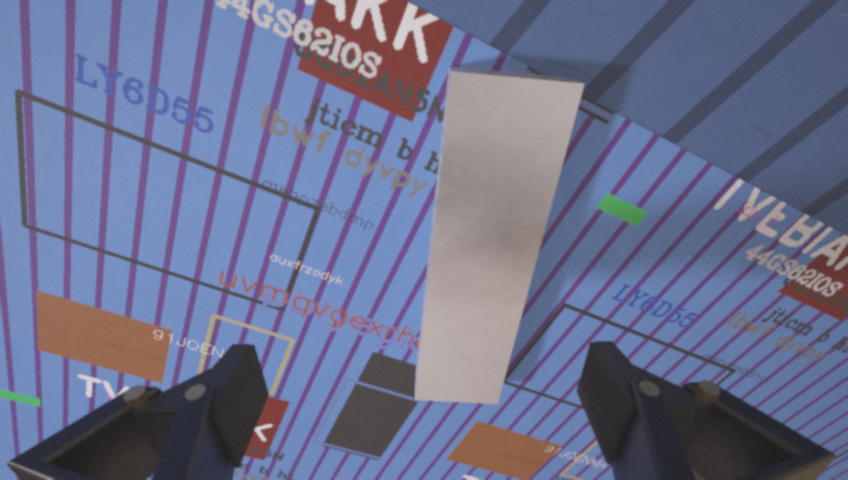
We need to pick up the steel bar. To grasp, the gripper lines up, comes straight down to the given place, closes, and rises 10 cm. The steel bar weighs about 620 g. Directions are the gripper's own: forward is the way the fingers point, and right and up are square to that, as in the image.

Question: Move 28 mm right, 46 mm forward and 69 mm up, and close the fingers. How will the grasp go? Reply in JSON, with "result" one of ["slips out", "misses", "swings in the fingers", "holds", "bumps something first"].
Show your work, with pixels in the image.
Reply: Open fingertips: (356, 108) and (661, 107)
Their height above the table: 8 mm
Way in: clear.
The fingers overlap it by 6 mm from their tips.
Width at the pads: 41 mm
Once gripped, the pads press on it head-on.
Weight: about 620 g
Center of mass: (478, 268), 64 mm horizontally from the middle of where it's gripped
That's more twist than the pads can resist.
Answer: {"result": "swings in the fingers"}
